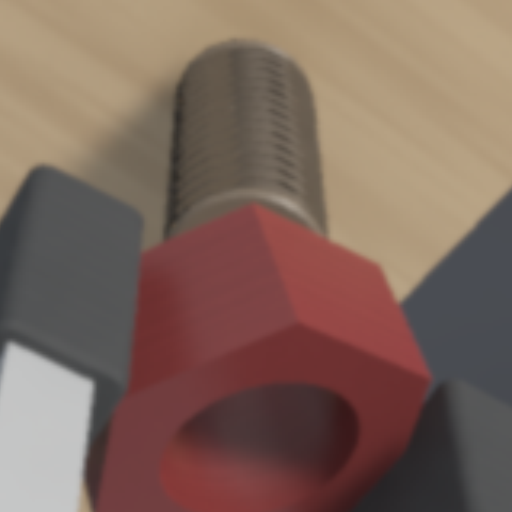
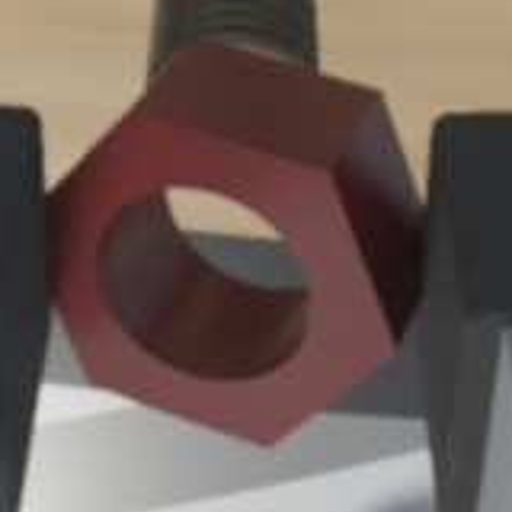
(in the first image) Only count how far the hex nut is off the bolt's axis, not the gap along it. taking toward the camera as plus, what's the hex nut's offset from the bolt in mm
+1.1 mm

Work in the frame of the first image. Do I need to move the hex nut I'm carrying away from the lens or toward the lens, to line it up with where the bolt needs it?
I need to move it away from the lens.

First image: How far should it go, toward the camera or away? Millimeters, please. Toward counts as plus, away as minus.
-1.1 mm

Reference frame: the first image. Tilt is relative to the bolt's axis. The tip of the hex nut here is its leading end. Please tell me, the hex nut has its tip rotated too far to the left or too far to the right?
Too far to the left.

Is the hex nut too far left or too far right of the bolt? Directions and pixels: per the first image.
left

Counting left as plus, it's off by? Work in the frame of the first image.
2.3 mm

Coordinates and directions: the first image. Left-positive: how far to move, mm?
-2.3 mm

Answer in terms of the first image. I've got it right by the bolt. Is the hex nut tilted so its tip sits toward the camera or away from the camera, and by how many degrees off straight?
Tip toward the camera, 15°

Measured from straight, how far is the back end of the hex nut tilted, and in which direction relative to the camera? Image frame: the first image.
15°, away from the camera

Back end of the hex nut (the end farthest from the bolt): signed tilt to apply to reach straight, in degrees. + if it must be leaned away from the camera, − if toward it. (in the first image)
-15°
